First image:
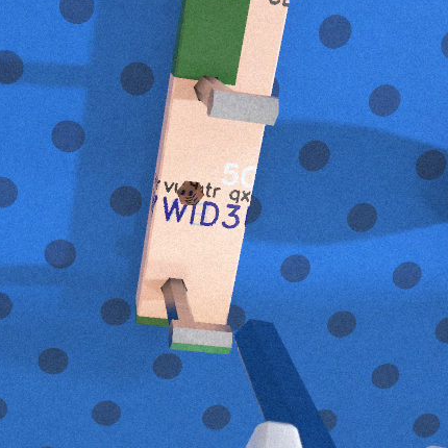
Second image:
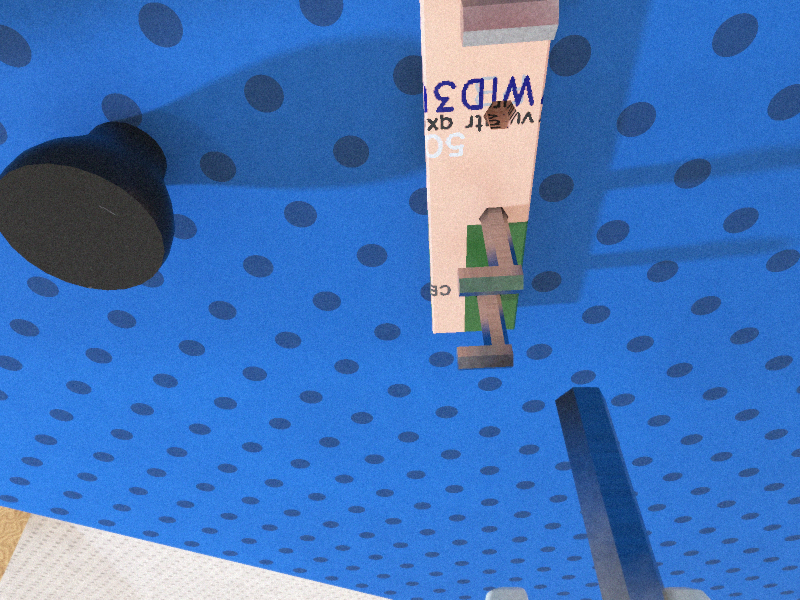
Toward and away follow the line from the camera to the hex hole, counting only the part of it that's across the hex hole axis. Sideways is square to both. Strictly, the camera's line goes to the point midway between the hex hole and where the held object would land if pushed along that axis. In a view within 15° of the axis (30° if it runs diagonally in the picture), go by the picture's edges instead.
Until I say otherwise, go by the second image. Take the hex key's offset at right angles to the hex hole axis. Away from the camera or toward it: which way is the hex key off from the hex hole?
away
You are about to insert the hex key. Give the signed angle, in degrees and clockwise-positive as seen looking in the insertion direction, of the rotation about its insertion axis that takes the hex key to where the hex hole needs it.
-4°
